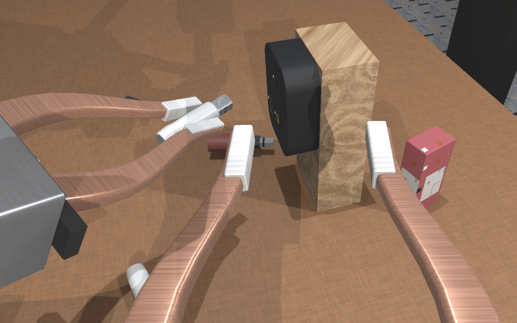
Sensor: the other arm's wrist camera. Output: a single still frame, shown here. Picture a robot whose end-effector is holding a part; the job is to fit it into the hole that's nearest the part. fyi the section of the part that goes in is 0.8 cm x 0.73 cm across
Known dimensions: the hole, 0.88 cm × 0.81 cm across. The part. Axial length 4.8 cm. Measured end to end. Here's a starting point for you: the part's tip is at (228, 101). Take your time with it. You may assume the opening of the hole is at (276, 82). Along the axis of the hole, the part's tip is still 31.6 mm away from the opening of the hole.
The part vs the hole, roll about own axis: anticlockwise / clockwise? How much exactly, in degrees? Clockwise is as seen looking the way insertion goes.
Unclear from this view: probably between 24° clockwise and 11° anticlockwise. A closer look or another angle would help.
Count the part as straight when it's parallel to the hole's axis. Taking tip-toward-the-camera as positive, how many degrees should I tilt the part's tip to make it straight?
25 degrees
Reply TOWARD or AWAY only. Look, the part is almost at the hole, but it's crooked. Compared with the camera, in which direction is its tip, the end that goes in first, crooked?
AWAY
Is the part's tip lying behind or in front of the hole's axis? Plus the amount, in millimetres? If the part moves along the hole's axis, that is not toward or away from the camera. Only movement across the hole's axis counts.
Can't tell exactly from this view: probably between 12.0 mm in front and 2.0 mm behind. A closer look or another angle would help.
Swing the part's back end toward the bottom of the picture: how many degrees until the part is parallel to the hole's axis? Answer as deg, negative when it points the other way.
-18
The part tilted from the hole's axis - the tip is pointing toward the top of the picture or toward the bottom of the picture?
up
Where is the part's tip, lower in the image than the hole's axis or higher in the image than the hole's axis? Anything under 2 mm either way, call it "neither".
lower
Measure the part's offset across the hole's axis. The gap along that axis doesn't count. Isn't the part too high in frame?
No
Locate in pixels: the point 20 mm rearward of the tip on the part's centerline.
(202, 117)
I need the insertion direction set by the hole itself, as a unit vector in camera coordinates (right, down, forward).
[0.96, -0.19, 0.20]
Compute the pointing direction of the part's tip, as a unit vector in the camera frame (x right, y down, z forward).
[0.68, -0.52, 0.52]
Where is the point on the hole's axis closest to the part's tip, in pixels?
(225, 90)
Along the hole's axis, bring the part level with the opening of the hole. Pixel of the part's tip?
(279, 92)
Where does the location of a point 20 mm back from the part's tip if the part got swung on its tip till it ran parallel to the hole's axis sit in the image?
(195, 107)
